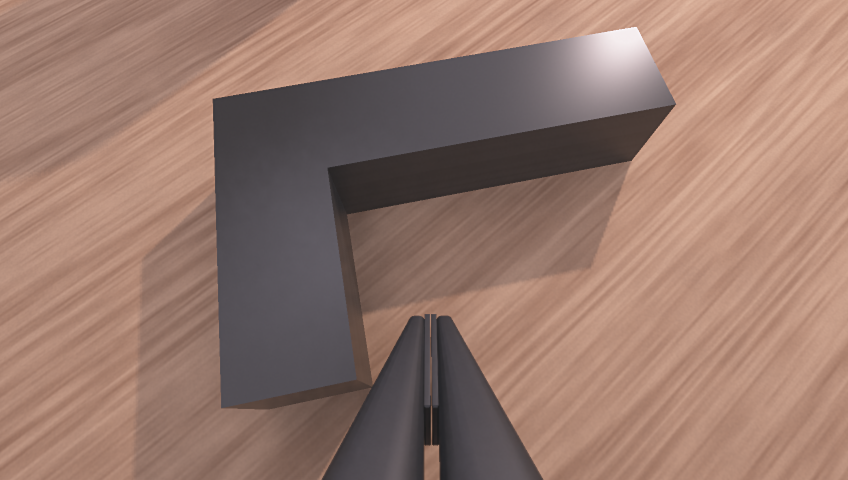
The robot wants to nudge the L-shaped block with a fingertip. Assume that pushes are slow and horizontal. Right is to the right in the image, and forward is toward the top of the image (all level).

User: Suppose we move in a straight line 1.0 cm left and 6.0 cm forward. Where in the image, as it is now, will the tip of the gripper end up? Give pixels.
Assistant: [393, 128]

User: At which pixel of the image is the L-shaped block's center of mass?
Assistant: [401, 175]

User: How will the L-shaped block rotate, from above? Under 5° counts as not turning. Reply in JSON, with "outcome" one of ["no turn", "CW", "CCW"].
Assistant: {"outcome": "no turn"}
